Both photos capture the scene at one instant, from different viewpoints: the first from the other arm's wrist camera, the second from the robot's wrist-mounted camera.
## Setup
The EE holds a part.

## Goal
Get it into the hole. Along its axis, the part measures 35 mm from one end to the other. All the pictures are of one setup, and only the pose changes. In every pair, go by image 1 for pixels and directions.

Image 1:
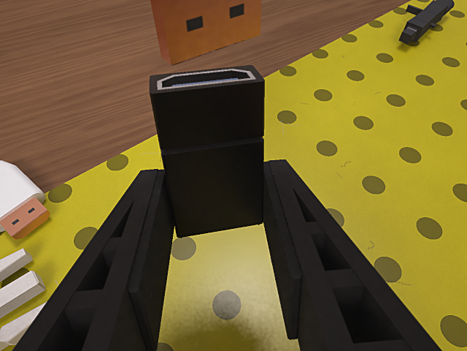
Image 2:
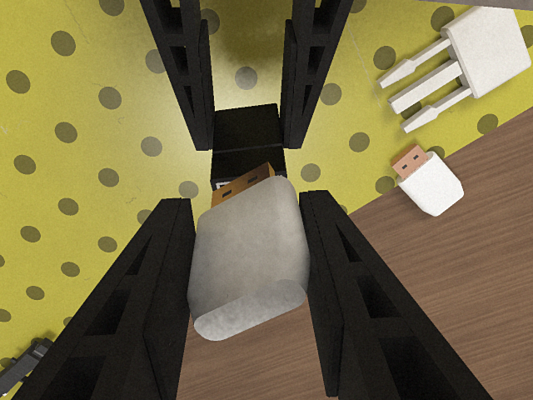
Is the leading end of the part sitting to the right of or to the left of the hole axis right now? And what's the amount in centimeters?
Right, 0.11 cm
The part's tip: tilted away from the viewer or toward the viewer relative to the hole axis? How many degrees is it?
Away, 11 deg
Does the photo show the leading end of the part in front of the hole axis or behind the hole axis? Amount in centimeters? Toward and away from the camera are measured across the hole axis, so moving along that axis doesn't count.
In front, 0.82 cm
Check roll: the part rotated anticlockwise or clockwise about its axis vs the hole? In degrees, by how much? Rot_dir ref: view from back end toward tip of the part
Anticlockwise, 23 deg

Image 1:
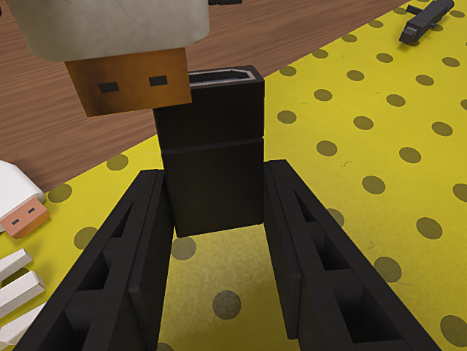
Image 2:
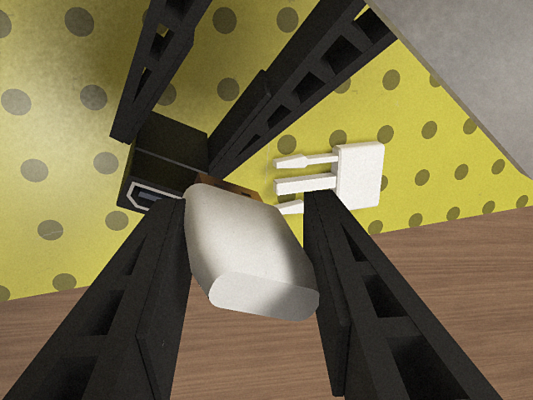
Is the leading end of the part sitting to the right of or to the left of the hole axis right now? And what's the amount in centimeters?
Left, 1.02 cm
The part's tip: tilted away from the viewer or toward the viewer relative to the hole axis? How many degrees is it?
Away, 13 deg
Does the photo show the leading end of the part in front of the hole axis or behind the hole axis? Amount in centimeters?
In front, 0.92 cm
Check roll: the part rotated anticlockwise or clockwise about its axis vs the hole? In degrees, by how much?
Anticlockwise, 1 deg

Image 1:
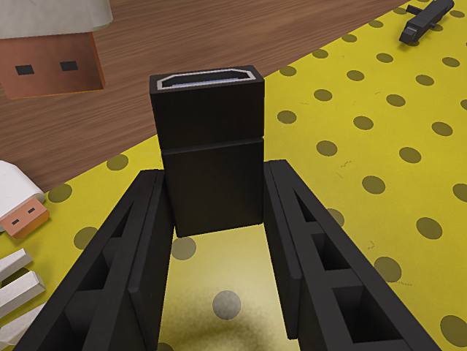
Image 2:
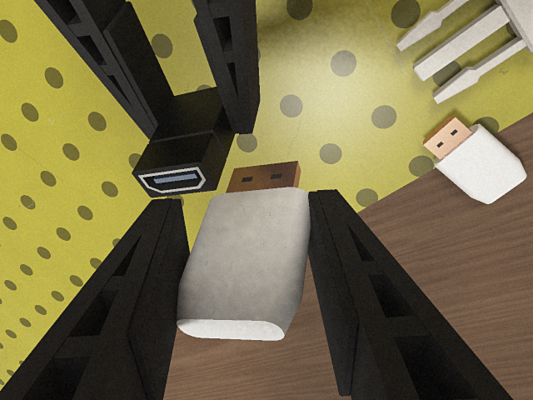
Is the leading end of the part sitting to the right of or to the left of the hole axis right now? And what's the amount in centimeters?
Left, 2.29 cm
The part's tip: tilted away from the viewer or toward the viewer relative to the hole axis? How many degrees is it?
Away, 2 deg
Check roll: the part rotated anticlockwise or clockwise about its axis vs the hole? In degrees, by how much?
Clockwise, 1 deg

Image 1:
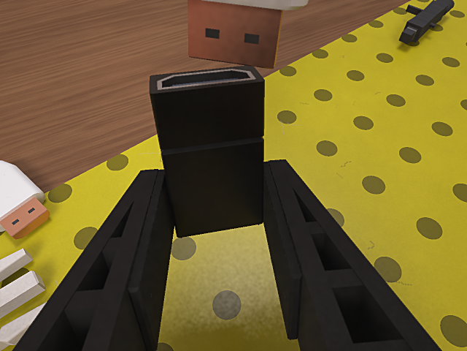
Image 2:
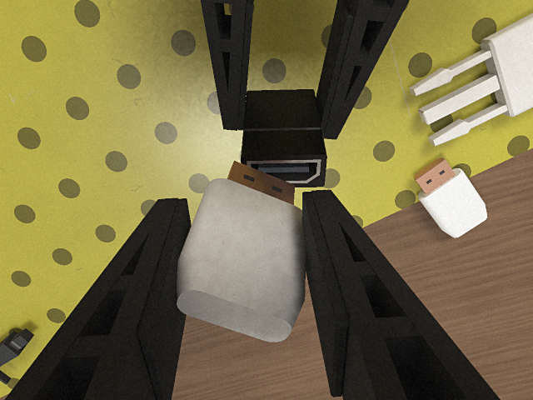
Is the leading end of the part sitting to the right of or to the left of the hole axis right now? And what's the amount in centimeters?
Right, 0.49 cm
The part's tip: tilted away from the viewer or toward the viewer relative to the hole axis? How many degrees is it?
Away, 4 deg
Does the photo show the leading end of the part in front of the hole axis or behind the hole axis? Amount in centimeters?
Behind, 0.08 cm
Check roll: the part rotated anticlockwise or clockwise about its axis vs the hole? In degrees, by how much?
Clockwise, 24 deg

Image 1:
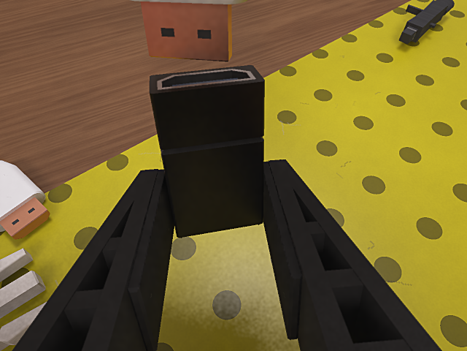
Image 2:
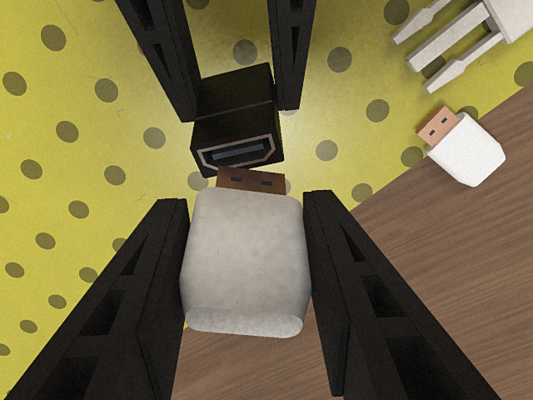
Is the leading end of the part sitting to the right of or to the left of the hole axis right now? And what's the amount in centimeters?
Left, 0.18 cm
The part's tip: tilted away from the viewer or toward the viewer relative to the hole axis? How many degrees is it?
Away, 3 deg
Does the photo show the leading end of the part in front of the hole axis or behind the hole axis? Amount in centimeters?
Behind, 0.47 cm
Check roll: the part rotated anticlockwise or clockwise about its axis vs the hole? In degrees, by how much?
Clockwise, 23 deg
